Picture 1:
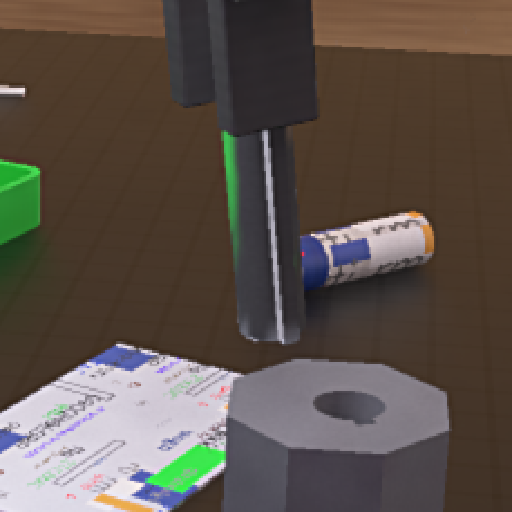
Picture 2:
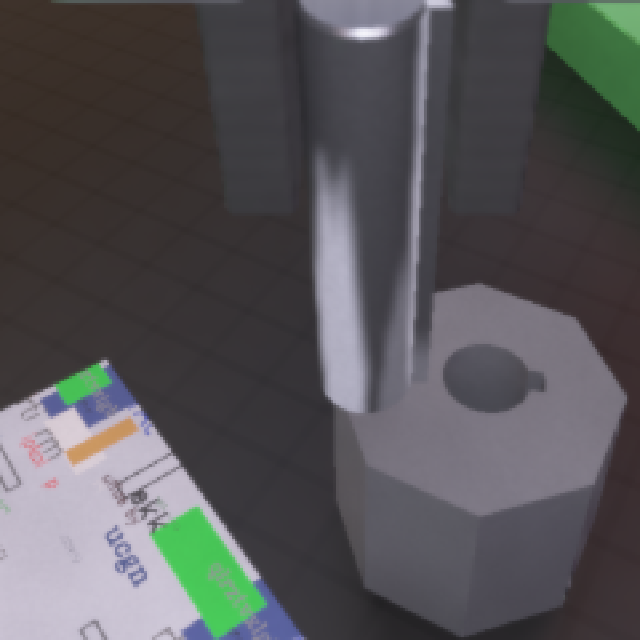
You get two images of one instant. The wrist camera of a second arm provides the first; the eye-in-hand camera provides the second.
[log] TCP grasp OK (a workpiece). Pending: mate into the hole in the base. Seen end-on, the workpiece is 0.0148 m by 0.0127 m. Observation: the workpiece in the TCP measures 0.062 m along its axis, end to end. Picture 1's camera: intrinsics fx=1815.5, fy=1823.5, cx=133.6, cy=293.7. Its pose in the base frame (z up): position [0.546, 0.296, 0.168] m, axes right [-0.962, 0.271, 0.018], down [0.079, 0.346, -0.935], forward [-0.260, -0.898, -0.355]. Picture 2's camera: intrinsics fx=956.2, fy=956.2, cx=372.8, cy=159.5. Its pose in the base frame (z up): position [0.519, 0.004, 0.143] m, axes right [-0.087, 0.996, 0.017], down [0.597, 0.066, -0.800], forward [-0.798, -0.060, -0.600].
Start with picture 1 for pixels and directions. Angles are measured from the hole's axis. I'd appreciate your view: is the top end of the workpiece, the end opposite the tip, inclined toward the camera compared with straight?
Yes
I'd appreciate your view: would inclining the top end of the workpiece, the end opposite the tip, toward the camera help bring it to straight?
No
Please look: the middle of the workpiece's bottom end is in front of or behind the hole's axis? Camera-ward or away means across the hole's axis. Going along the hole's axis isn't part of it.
Behind
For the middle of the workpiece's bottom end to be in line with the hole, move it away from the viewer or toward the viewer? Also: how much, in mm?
Toward, 12.7 mm
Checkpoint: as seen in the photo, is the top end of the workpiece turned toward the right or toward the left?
left
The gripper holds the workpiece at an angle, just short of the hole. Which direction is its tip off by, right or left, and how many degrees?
Right, 7 degrees
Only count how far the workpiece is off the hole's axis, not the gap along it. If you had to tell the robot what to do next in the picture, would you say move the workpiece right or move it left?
I'd say move it right.
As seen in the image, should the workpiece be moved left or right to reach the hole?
Right
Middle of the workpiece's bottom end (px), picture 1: (272, 328)
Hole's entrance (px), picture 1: (349, 405)
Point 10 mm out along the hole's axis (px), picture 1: (352, 354)
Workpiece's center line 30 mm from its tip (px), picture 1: (261, 178)
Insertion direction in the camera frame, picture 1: [-0.02, 0.93, 0.35]
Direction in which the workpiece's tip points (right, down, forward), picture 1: [0.10, 0.92, 0.38]
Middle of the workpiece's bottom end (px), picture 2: (365, 374)
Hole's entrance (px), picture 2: (486, 377)
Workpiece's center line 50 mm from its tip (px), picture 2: (363, 95)
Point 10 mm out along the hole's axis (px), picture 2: (492, 330)
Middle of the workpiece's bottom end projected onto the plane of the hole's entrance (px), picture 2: (365, 416)
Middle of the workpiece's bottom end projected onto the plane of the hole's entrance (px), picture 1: (270, 372)
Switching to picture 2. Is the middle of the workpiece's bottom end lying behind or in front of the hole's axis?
In front
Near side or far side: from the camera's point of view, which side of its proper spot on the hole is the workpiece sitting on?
Near side
